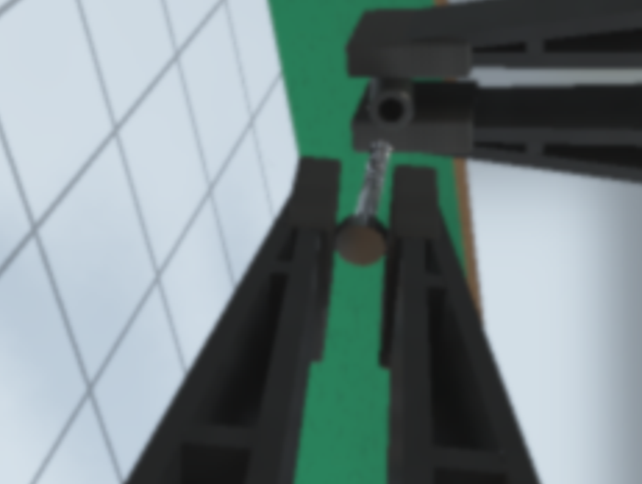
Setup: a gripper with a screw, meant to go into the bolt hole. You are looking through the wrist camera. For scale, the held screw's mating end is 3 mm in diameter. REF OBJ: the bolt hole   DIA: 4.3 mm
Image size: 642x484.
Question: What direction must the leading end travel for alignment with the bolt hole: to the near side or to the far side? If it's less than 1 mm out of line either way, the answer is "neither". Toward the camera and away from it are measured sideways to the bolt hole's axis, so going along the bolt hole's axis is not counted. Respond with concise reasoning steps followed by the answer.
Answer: Leading end at (380, 148), bolt hole at (390, 110)
Gap along the axis ≈ 5.9 mm
Pushed straight in, it lands at (381, 133)
Its miss has a component of 23.8 px to the far side
Scale that way ≈ 5.84 px/mm
Offset = 23.8 / 5.84 = 4.1 mm
=> near side

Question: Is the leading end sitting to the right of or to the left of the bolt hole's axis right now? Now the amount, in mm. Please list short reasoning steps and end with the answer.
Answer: Leading end at (380, 148), bolt hole at (390, 110)
Gap along the axis ≈ 5.9 mm
Pushed straight in, it lands at (381, 133)
Its miss has a component of 8.2 px left
Scale that way ≈ 6.3 px/mm
Offset = 8.2 / 6.3 = 1.3 mm
=> left, 1.3 mm

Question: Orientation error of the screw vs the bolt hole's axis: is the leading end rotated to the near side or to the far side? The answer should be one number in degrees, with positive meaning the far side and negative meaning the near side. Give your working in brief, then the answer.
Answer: If it were straight, the screw would be seen about 23° from end-on
It's seen about 33° from end-on
Its back end leans 33 - 23 = 10° to the far side, so its leading end points to the near side
=> -10

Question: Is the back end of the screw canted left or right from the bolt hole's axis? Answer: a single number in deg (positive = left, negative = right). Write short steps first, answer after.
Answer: Leading end at (380, 148)
20 mm back along its center line: (364, 225)
If it were straight, that would be at (377, 205)
The difference has a component of 11.9 px left
At about 7.22 px/mm, that's 11.9 / 7.22 = 1.6 mm
Its back end leans asin(1.6 / 20) = 5° that way, so its leading end points right
=> 5
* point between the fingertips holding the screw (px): (362, 225)
